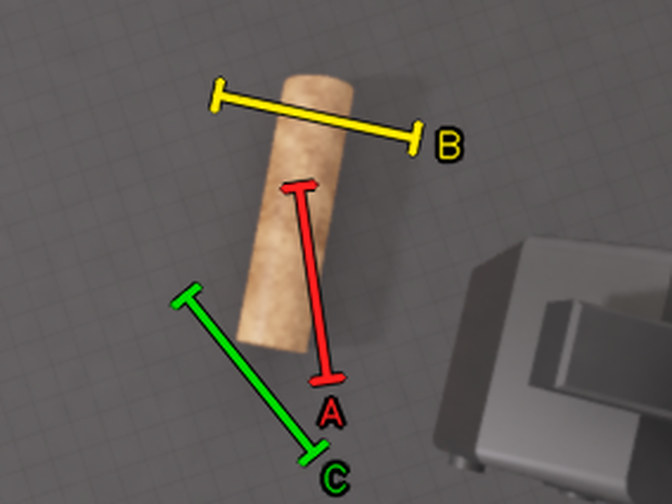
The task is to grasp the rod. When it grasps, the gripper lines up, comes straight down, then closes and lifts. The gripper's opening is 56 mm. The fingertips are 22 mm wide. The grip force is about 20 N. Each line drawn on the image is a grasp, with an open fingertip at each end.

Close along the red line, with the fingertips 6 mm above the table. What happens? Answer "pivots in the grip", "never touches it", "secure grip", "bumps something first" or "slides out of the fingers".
bumps something first
